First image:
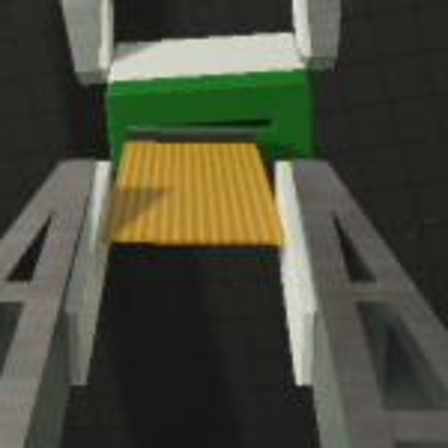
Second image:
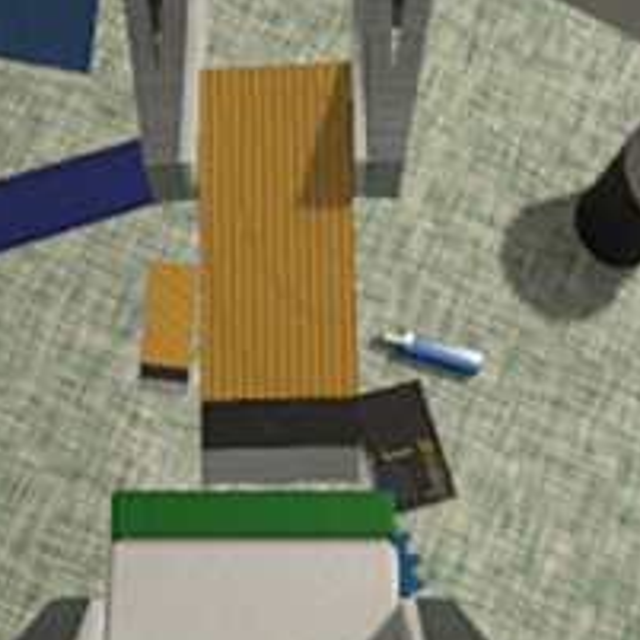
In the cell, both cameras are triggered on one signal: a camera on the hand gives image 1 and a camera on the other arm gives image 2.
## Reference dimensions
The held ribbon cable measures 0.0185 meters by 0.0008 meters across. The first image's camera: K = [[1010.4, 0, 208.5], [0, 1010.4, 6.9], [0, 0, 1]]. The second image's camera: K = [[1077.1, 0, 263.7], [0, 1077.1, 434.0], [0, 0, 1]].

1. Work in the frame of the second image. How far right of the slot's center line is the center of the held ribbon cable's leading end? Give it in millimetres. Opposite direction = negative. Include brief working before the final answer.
Tip at (280, 483), slot at (253, 506)
Gap along the axis ≈ 2.5 mm
Pushed straight in, it lands at (280, 503)
Its miss has a component of 27.0 px right
Scale that way ≈ 8.65 px/mm
Offset = 27.0 / 8.65 = 3.1 mm
Answer: 3.1

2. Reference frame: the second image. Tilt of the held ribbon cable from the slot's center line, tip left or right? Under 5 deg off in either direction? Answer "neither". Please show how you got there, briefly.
Tip at (280, 483)
50 mm back along its center line: (274, 75)
If it were straight, that would be at (278, 119)
The difference has a component of 4.8 px left
At about 7.88 px/mm, that's 4.8 / 7.88 = 0.6 mm
Its rear end leans asin(0.6 / 50) = 1° that way, so its tip points right
Answer: neither

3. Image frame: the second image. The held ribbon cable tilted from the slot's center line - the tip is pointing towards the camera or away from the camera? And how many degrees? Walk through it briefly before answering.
Tip at (280, 483)
50 mm back along its center line: (274, 75)
If it were straight, that would be at (278, 119)
The difference has a component of 51.0 px towards the camera
At about 4.97 px/mm, that's 51.0 / 4.97 = 10.3 mm
Its rear end leans asin(10.3 / 50) = 12° that way, so its tip points away from the camera
Answer: 12 deg away

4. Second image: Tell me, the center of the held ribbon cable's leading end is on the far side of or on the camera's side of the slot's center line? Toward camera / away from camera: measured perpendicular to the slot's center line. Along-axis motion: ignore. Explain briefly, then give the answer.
The second image: tip at (280, 483), slot at (253, 506)
The first image: tip at (190, 129), slot at (210, 128)
Let g be the gap along the axis, d the offset away from the second image's camera, and s the offset to the right in the second image
s ≈ 3.1 mm
In the second image it looks 2.7 mm out along the axis: 0.96 g - 0.27 d = 2.7
In the first image it looks 0.0 mm out along the axis: 0.41 g + 0.91 d - 0.01 s = 0.0
Solving: g = 2.5 mm, d = -1.1 mm
Answer: Camera's side

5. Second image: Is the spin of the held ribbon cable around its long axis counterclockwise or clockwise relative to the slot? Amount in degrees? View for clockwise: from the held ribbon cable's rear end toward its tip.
5 deg clockwise

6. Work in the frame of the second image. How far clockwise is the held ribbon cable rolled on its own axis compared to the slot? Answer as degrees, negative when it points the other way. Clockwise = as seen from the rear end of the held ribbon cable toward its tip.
5
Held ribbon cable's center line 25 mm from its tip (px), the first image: (191, 172)
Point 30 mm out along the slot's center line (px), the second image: (254, 275)
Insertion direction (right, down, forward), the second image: [0.00, 0.94, -0.34]
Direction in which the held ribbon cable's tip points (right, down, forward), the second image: [0.01, 0.99, -0.14]
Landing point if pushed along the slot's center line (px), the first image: (189, 122)
